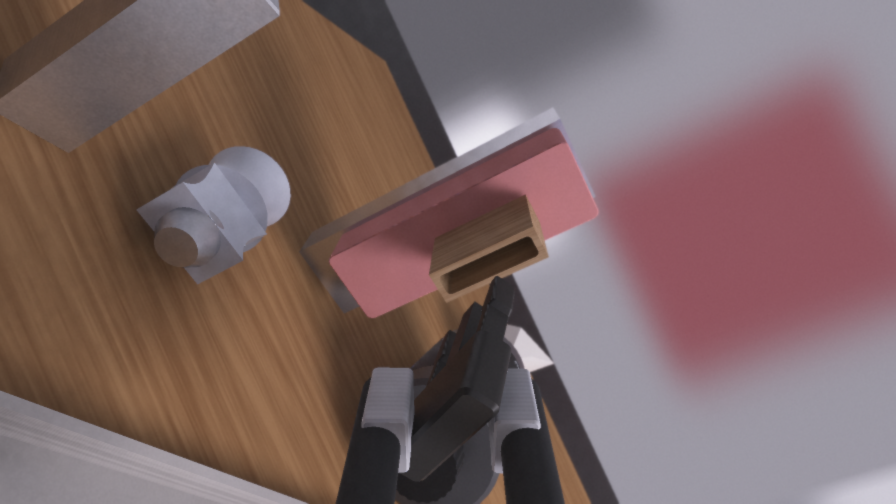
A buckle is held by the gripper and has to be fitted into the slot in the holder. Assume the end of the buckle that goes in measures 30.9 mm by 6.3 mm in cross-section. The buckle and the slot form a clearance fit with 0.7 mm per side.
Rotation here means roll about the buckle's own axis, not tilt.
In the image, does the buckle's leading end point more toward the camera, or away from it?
away

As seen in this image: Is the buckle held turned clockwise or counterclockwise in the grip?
clockwise

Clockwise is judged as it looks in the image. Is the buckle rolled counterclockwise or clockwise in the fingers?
clockwise

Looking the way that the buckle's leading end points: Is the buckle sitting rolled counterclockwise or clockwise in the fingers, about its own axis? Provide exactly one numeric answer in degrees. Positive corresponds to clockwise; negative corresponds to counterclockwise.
31
